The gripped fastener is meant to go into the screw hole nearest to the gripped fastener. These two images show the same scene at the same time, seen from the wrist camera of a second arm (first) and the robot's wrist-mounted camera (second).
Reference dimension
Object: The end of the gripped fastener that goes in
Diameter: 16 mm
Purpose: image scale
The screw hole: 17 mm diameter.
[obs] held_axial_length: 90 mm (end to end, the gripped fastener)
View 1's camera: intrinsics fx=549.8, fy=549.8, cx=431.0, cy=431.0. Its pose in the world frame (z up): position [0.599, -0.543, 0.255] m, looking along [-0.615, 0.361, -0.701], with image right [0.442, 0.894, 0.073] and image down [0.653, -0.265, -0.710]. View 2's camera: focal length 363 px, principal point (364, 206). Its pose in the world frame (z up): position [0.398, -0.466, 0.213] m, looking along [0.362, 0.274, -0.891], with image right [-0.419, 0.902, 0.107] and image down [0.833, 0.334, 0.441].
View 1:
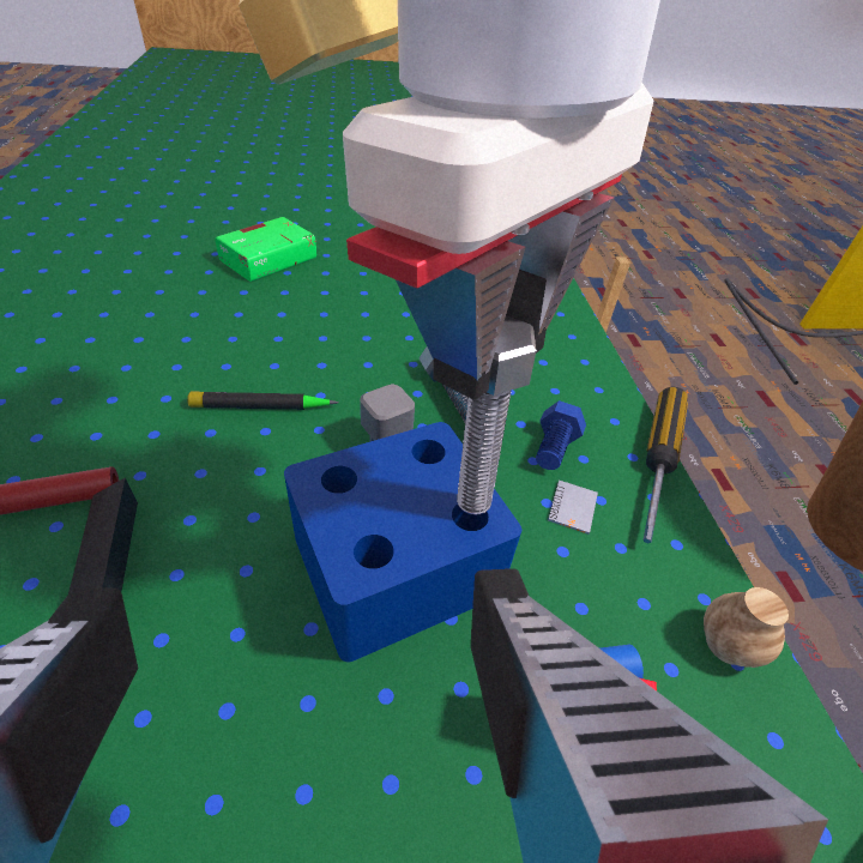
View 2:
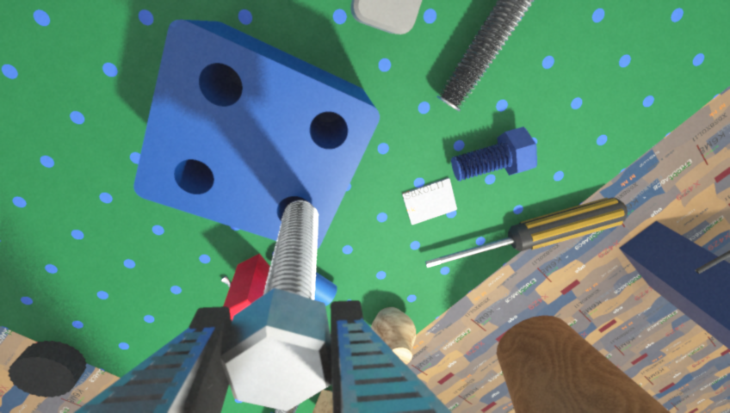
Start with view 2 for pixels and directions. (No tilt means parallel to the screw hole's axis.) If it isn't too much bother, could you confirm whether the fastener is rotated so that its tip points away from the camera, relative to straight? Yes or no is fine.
Yes
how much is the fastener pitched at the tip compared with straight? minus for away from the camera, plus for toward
-1.9°
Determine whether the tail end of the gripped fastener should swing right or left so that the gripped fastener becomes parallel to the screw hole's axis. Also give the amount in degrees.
1.0° right
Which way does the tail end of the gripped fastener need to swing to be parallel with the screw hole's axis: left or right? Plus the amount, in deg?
1.0° right
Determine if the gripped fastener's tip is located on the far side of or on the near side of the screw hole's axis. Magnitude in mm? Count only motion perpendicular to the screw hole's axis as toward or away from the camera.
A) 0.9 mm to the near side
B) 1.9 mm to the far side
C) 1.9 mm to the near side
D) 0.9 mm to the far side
C
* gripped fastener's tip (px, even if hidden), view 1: (474, 501)
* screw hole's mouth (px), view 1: (470, 515)
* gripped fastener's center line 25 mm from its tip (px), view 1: (479, 463)
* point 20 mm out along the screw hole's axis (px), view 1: (475, 487)
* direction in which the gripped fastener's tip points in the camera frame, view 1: [-0.04, 0.72, 0.69]
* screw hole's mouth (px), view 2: (294, 211)
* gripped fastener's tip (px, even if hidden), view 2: (300, 215)
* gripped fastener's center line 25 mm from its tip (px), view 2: (297, 241)
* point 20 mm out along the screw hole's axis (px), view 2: (291, 232)
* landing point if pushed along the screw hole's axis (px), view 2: (301, 209)
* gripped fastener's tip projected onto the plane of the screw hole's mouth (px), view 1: (472, 509)
